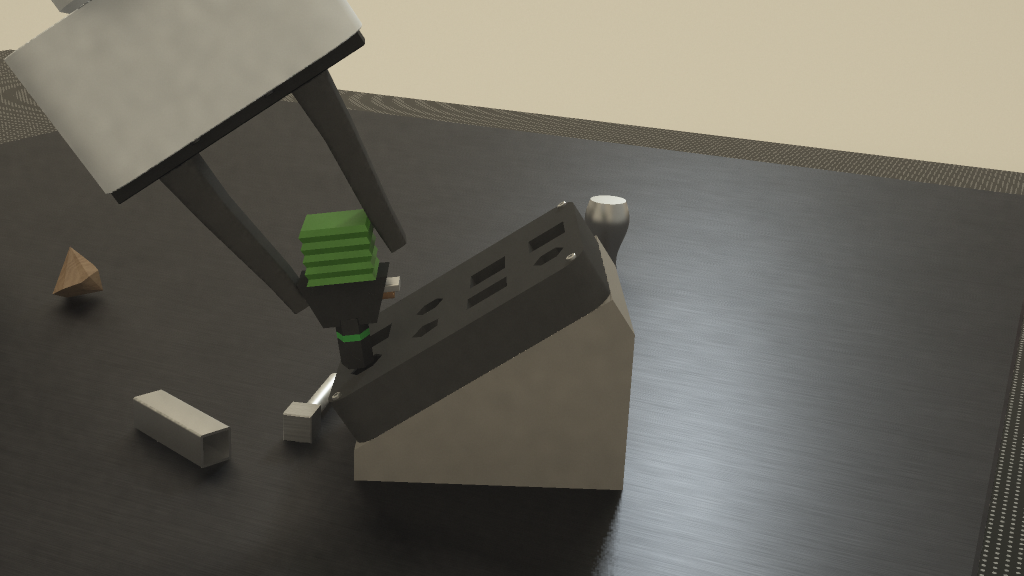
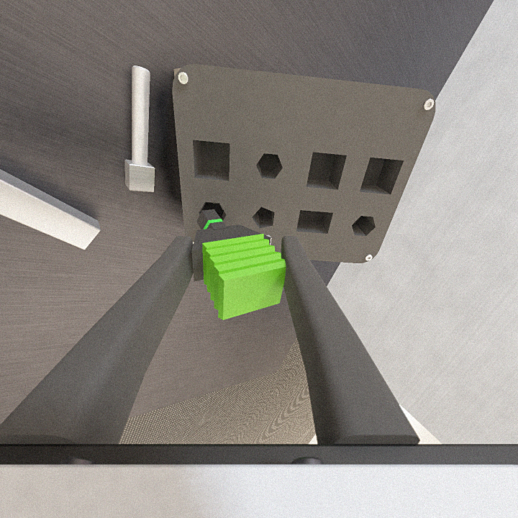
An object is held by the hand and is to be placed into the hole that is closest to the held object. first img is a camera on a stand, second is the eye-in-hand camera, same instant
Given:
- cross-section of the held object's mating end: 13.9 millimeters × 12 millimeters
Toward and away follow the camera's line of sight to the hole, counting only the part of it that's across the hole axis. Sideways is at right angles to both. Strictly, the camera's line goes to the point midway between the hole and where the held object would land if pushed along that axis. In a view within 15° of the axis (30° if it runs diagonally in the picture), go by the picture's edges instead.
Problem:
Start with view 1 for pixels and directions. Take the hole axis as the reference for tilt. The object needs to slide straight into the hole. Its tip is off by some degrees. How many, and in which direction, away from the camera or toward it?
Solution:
12.1 degrees, away from the camera.

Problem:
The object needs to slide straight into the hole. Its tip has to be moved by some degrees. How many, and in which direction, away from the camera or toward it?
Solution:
12.1 degrees, toward the camera.

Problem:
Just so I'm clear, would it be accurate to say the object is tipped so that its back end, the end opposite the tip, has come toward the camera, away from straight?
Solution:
Yes

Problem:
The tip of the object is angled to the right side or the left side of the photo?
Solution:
It is angled to the left side.

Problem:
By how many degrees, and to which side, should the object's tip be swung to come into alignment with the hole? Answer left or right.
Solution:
23.6 degrees, right

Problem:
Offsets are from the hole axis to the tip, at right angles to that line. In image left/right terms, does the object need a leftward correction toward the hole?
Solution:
No

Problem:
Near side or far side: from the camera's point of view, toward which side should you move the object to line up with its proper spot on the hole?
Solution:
Far side

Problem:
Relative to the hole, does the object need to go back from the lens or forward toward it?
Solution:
Back from the lens, 1.3 mm.
